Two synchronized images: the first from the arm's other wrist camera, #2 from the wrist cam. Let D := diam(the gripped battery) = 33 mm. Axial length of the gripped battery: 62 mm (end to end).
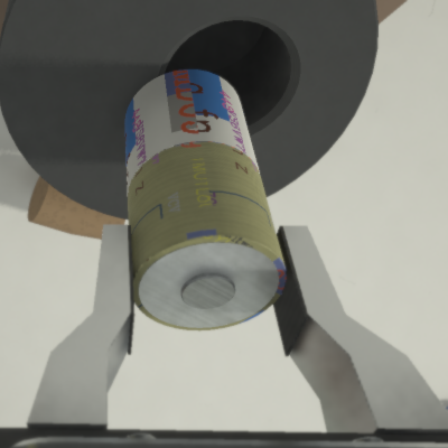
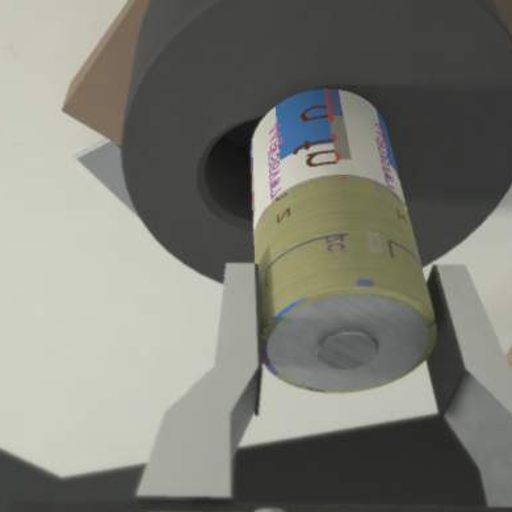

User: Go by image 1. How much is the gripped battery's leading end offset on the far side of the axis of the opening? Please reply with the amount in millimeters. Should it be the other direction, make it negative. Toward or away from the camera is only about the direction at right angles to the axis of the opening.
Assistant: 6.7
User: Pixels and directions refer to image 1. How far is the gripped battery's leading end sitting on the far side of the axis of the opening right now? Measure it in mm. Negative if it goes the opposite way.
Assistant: 6.7
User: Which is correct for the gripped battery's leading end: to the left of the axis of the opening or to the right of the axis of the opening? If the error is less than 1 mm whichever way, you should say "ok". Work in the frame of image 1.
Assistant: Left
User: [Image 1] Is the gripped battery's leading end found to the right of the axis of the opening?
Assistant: No
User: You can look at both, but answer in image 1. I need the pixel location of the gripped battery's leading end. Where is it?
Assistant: [182, 121]
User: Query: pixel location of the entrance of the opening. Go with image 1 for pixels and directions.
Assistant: [226, 85]
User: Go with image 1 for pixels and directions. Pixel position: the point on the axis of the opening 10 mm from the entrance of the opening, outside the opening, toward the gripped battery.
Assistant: [232, 106]
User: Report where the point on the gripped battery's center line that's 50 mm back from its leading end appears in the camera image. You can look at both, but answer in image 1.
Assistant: [201, 251]
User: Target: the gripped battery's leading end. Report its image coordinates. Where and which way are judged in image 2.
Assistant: [318, 148]
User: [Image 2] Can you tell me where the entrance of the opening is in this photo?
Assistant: [270, 178]
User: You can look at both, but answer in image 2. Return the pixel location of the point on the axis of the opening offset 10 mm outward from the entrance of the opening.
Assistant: [272, 204]
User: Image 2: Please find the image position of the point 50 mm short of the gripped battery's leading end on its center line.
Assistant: [340, 302]
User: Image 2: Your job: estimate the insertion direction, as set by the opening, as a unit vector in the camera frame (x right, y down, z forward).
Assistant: [0.02, -0.77, 0.64]
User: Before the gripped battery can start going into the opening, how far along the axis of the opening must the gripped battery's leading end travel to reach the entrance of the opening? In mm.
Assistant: 1.4 mm
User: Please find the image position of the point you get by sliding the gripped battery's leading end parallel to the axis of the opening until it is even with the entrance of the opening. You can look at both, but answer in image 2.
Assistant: [317, 144]
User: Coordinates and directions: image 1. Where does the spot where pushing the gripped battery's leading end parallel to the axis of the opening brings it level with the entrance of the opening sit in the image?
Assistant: [181, 118]
